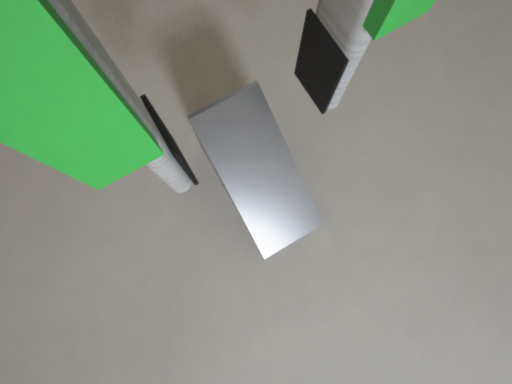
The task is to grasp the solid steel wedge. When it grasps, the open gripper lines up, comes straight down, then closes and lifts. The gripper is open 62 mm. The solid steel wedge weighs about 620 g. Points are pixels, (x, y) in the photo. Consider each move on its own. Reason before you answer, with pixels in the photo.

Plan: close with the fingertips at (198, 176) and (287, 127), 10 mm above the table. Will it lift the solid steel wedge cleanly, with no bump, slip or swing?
Way in: clear.
The fingers overlap it by 31 mm from their tips.
Width at the pads: 40 mm
Once gripped, the pads press on it head-on.
Weight: about 620 g
Center of mass: (250, 161), 9 mm horizontally from the middle of where it's gripped
The pads can hold that.
Answer: Yes.

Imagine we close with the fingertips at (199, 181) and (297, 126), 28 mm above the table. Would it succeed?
Way in: clear.
The fingers overlap it by 9 mm from their tips.
Width at the pads: 40 mm
Once gripped, the pads press on it head-on.
Weight: about 620 g
Center of mass: (250, 161), 5 mm horizontally from the middle of where it's gripped
The pads can hold that.
Answer: Yes

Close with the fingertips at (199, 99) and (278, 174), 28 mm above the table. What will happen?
Way in: clear.
The fingers overlap it by 16 mm from their tips.
They meet a corner or a slope.
That's too steep for friction to hold.
Answer: It slips out of the fingers as they lift.

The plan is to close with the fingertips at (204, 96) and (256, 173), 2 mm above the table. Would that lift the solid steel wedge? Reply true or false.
Way in: a finger hits the solid steel wedge at (274, 150).
Answer: false
